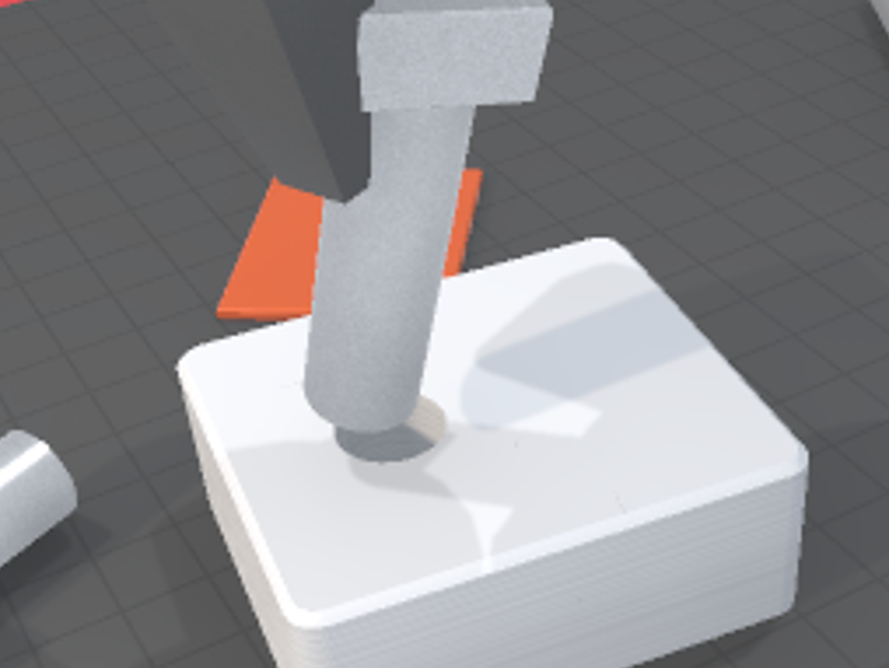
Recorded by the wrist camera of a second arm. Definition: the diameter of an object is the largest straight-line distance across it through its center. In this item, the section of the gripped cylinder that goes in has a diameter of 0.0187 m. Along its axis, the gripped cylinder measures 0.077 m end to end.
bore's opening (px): [390, 426]
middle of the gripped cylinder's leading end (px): [361, 389]
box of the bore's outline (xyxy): [334, 391, 446, 462]
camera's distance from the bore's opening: 26.5 cm
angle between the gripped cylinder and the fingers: 15°
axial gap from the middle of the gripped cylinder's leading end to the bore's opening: 13.0 mm
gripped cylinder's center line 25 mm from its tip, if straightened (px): [341, 256]
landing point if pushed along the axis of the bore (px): [370, 451]
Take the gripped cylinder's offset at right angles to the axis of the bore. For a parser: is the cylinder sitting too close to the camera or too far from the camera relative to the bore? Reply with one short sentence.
It is too close to the camera.
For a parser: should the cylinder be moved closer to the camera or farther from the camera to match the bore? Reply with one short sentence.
It should be moved farther from the camera.
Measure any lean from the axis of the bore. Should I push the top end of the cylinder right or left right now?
Left
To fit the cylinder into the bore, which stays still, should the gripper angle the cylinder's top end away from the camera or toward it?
Angle the top end 10 degrees away from the camera.
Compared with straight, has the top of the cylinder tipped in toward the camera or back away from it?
It has tipped 10 degrees in toward the camera.
